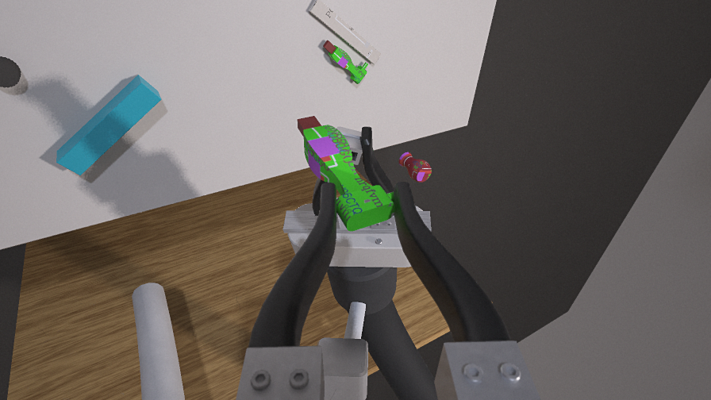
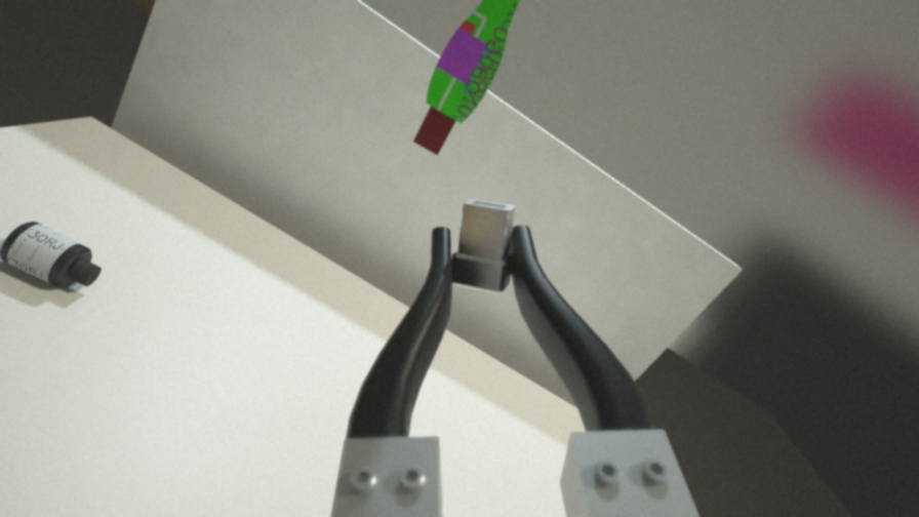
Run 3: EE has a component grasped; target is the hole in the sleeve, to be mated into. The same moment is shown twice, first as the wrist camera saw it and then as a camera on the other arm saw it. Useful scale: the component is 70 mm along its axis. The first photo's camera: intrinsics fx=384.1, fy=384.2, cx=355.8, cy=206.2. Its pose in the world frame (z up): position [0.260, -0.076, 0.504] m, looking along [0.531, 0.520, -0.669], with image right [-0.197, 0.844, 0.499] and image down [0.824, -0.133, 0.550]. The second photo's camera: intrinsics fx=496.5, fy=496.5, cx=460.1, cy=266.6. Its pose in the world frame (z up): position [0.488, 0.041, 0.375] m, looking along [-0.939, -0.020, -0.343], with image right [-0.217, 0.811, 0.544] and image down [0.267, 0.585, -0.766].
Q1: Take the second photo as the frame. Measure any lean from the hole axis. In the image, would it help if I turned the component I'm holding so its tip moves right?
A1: Yes
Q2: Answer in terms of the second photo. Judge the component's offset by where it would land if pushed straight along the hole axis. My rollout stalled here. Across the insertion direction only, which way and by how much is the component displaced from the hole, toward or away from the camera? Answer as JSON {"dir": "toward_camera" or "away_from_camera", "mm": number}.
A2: {"dir": "away_from_camera", "mm": 25}
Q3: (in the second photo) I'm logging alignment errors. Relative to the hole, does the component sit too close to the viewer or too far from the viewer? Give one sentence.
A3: It sits too far from the viewer.
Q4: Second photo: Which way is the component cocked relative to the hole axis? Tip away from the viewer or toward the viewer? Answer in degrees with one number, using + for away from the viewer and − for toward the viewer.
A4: 13
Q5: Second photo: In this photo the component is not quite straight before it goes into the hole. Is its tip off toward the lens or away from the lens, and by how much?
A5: Away from the lens, 13°
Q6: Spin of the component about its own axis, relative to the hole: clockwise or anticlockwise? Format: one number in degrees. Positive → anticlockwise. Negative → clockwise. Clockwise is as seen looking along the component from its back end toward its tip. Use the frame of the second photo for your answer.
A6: 15
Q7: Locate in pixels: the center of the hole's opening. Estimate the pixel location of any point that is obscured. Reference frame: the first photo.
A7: (348, 155)
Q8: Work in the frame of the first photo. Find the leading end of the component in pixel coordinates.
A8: (305, 121)
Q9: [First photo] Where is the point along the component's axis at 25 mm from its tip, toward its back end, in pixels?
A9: (325, 150)
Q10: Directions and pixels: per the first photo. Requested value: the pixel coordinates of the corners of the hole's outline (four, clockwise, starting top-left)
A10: (341, 149), (358, 152), (355, 161), (339, 157)
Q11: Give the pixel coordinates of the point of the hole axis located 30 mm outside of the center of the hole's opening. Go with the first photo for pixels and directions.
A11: (351, 182)
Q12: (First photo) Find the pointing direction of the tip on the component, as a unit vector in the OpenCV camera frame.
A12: [-0.44, -0.65, 0.62]
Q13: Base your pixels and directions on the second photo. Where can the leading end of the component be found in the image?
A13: (426, 146)
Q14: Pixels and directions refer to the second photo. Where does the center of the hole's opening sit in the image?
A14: (489, 204)
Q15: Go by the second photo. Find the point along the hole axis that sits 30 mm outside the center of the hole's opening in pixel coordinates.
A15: (504, 92)
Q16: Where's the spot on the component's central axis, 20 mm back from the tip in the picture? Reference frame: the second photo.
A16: (456, 89)
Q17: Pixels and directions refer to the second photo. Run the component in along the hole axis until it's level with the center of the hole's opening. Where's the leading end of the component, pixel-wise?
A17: (423, 184)
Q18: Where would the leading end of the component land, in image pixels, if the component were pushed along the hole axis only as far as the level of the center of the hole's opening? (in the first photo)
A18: (307, 113)
